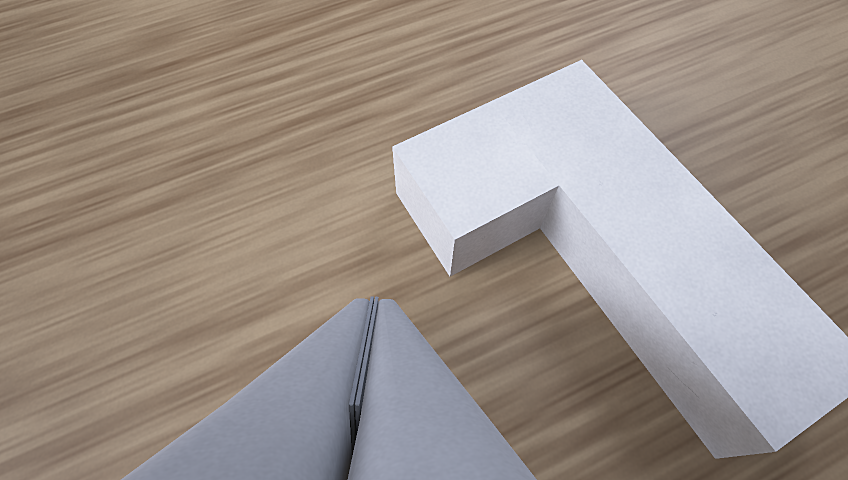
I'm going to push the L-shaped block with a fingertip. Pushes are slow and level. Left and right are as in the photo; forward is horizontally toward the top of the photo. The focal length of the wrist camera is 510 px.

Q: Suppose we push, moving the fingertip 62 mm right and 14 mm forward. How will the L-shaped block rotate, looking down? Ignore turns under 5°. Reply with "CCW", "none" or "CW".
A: CCW
